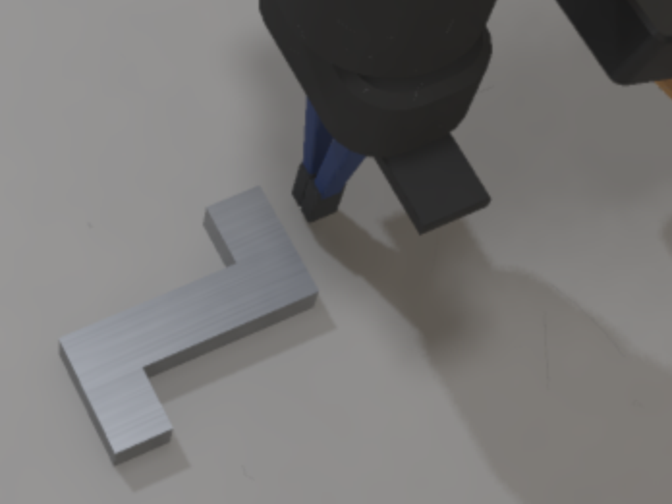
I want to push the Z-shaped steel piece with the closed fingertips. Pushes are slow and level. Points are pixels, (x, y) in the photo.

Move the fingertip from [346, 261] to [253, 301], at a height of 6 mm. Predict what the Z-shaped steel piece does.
It slides along with almost no turn.
